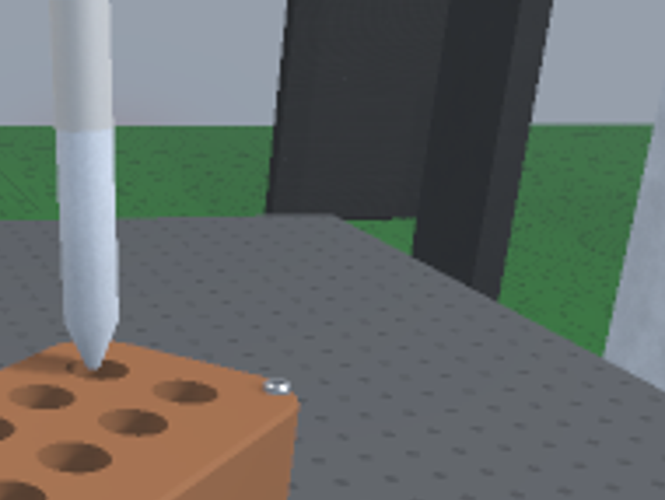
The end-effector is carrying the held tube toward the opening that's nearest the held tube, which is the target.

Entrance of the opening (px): [97, 369]
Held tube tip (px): [93, 367]
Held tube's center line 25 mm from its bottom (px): [87, 220]
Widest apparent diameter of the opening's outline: 63 px
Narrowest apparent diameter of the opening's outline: 22 px
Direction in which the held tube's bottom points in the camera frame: [0.05, 0.94, 0.34]
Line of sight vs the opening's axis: 70.1°
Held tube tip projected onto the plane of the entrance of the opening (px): [93, 368]

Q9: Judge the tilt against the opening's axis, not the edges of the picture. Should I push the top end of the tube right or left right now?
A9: Right
